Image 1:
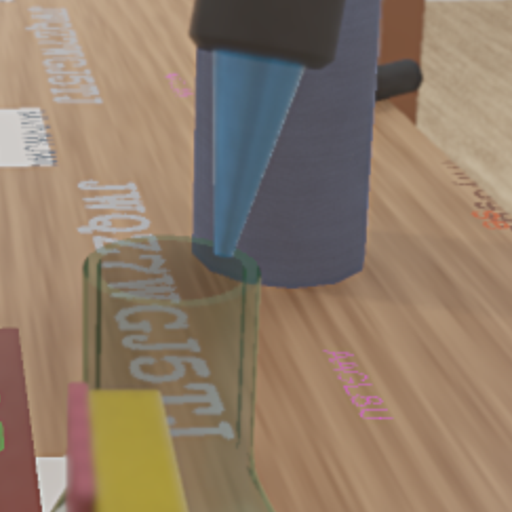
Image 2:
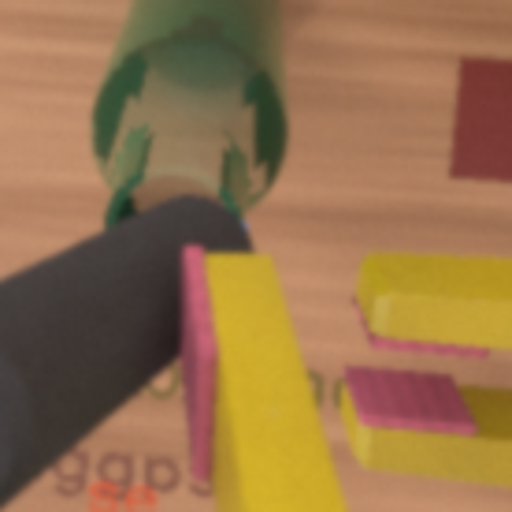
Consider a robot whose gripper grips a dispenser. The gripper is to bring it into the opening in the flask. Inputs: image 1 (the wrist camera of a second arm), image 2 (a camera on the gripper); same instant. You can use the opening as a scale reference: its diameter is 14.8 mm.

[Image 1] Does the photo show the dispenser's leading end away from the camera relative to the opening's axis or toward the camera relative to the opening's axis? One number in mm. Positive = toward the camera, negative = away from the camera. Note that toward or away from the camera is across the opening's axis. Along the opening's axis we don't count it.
7.5
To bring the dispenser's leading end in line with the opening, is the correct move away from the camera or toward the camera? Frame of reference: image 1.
Away
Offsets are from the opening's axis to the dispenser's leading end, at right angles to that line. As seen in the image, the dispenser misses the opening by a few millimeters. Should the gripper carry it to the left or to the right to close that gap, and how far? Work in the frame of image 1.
To the left, 4.9 mm
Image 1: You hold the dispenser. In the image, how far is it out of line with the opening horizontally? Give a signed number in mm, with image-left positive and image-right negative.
-4.9 mm
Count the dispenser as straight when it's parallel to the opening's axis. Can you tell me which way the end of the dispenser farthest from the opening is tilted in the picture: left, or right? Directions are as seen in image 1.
Right
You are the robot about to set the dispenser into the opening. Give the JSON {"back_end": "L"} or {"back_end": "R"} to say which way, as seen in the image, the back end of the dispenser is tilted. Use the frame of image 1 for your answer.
{"back_end": "R"}
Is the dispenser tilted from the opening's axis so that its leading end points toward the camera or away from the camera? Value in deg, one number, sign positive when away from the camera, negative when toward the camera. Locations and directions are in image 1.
-17
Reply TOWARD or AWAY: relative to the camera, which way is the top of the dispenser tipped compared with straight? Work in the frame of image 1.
AWAY
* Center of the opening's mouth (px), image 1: (171, 268)
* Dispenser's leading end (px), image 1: (222, 255)
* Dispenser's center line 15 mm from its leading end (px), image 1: (251, 96)
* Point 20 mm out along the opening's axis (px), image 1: (175, 75)
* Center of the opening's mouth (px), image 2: (173, 232)
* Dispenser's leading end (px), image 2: (242, 228)
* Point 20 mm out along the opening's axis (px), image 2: (162, 306)
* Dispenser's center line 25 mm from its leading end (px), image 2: (178, 269)
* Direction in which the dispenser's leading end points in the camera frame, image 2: [0.38, 0.01, 0.93]
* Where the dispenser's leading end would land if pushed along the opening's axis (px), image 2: (242, 212)
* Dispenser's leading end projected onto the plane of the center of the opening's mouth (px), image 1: (221, 303)
